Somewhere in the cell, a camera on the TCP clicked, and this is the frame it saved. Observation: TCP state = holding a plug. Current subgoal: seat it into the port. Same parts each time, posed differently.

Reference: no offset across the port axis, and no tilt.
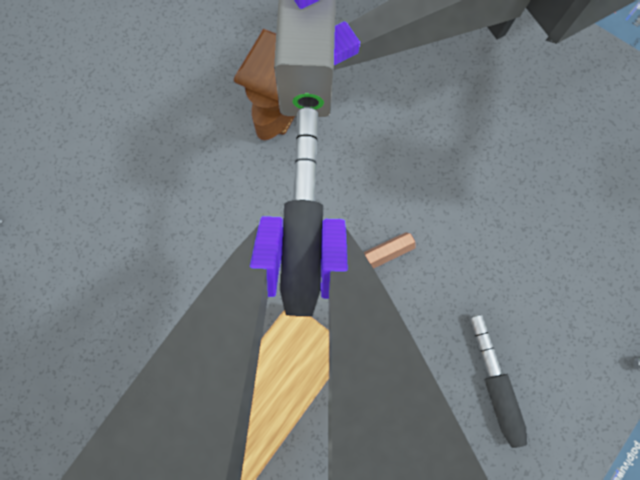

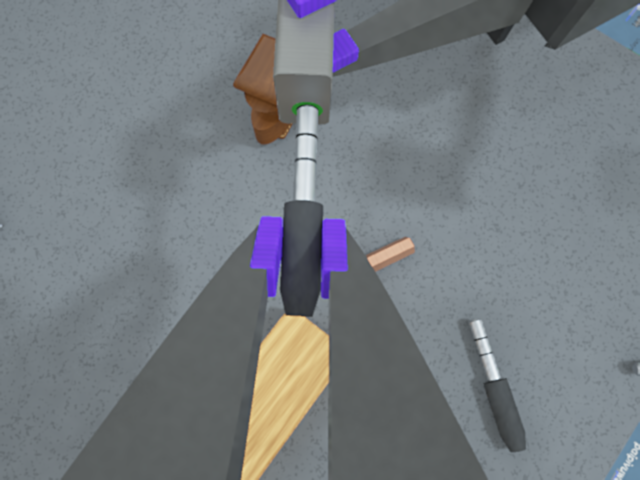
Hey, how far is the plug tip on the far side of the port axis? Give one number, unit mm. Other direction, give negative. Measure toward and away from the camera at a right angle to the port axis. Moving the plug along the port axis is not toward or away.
-2
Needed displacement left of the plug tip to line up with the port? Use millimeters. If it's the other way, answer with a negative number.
0
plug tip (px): (307,108)
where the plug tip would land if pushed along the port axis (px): (307,106)
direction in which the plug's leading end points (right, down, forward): [0.03, -0.98, 0.20]

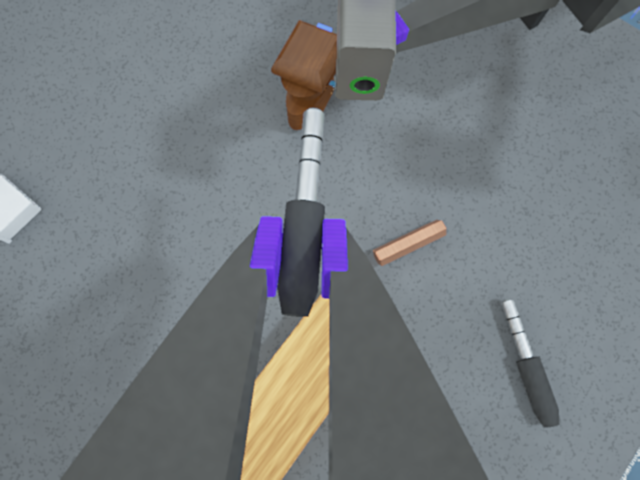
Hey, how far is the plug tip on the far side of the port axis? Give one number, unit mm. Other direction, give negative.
-4
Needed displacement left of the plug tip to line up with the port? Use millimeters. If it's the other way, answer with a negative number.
-15
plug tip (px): (314,112)
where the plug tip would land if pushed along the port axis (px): (315,77)
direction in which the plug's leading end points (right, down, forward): [0.08, -0.97, 0.24]

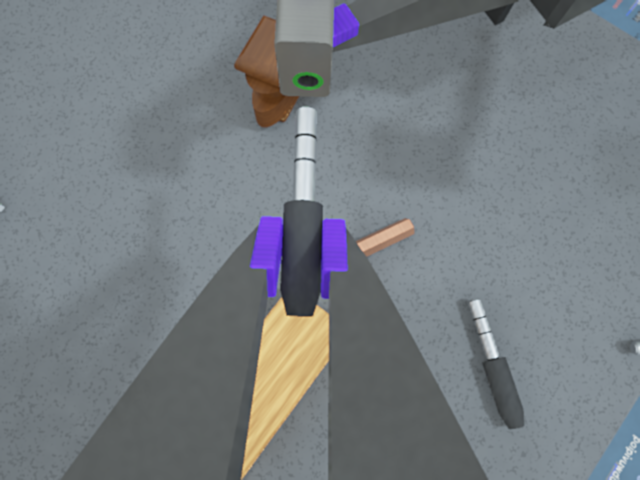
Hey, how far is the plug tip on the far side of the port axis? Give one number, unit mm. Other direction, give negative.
-1
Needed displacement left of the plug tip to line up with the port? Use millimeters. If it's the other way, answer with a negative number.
0
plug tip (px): (306,109)
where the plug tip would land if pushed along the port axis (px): (307,78)
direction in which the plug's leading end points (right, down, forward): [0.02, -0.98, 0.21]

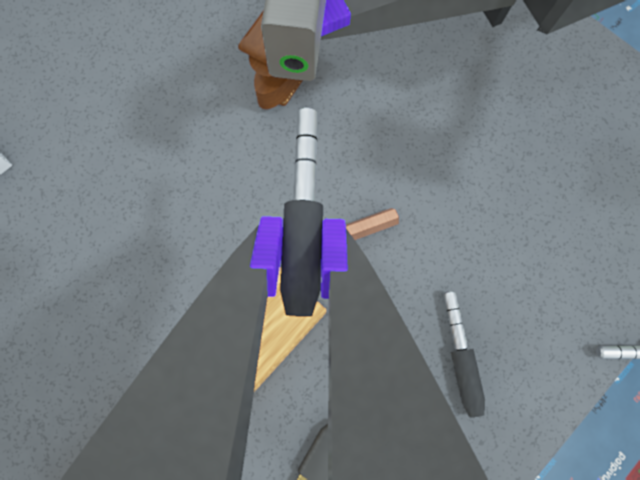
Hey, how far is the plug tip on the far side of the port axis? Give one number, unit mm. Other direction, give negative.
-8
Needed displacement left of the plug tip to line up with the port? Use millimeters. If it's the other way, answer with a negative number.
6
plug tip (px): (307,111)
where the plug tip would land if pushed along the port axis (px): (316,53)
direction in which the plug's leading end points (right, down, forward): [0.03, -0.97, 0.23]

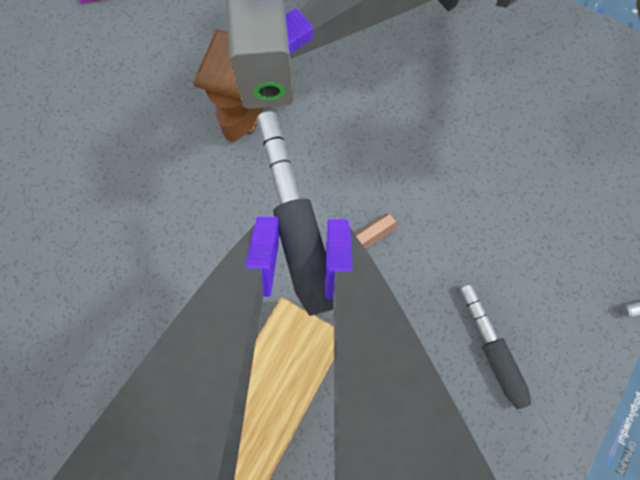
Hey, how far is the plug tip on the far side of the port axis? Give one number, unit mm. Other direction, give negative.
1
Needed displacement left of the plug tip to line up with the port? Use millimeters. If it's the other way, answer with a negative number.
-2
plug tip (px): (265,115)
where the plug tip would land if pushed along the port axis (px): (263,94)
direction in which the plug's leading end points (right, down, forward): [-0.28, -0.94, 0.22]

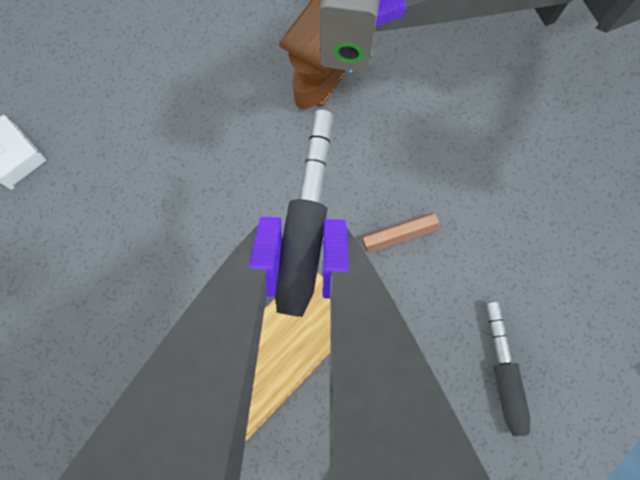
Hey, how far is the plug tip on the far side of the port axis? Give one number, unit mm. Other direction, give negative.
1
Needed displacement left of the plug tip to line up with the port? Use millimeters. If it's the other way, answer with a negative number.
-4
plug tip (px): (324,113)
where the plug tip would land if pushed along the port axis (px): (334,53)
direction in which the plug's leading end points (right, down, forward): [0.15, -0.96, 0.24]

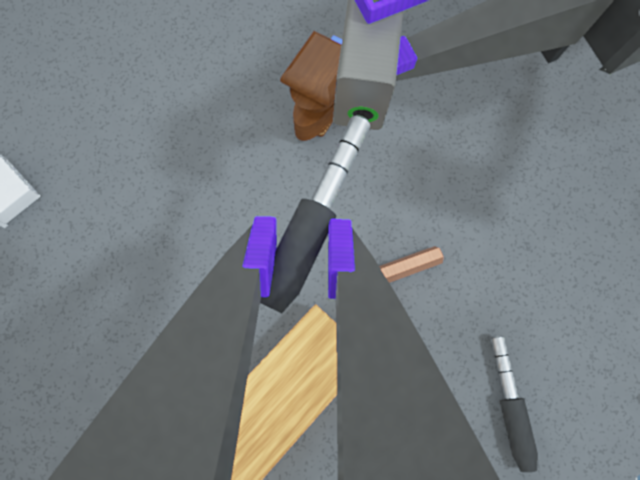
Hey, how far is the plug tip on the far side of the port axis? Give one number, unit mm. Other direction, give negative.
-3
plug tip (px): (361,119)
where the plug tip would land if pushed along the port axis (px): (363,109)
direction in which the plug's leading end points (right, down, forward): [0.43, -0.89, 0.18]
